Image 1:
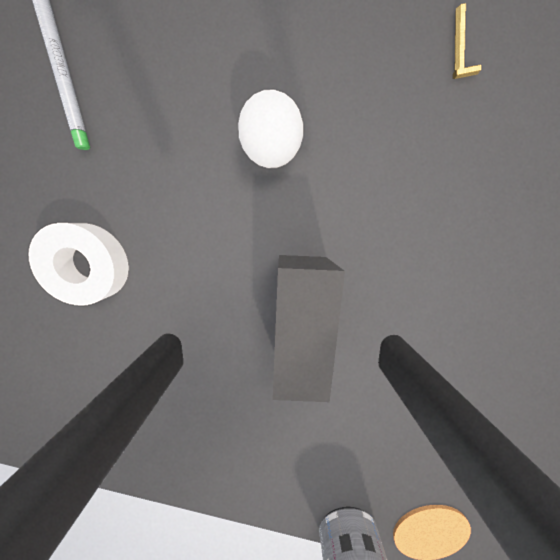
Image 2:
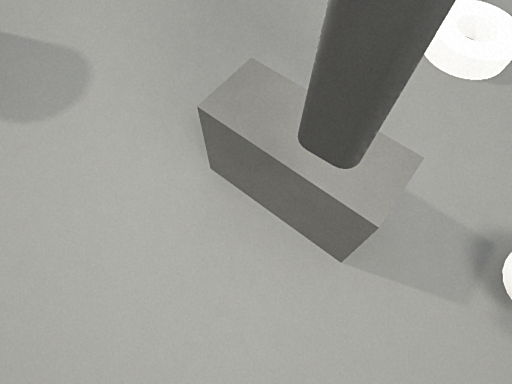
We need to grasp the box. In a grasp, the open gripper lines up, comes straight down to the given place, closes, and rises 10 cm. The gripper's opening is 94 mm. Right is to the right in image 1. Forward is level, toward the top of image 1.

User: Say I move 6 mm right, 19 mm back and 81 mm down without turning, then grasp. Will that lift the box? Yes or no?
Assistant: Yes
